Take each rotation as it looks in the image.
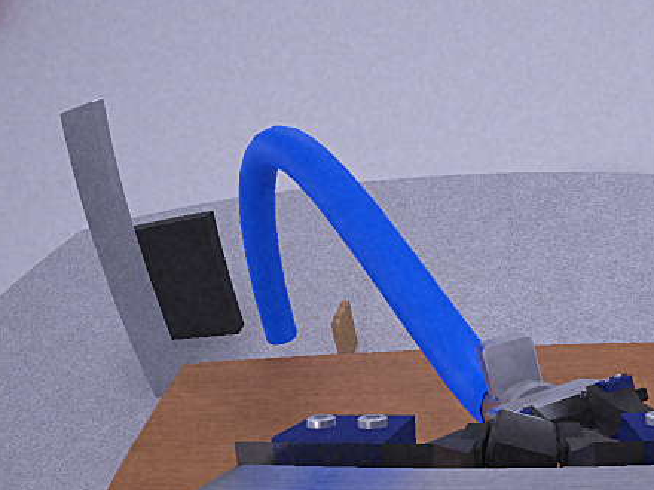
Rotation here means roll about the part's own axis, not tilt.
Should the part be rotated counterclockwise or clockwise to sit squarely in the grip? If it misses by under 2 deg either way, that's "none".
Counterclockwise
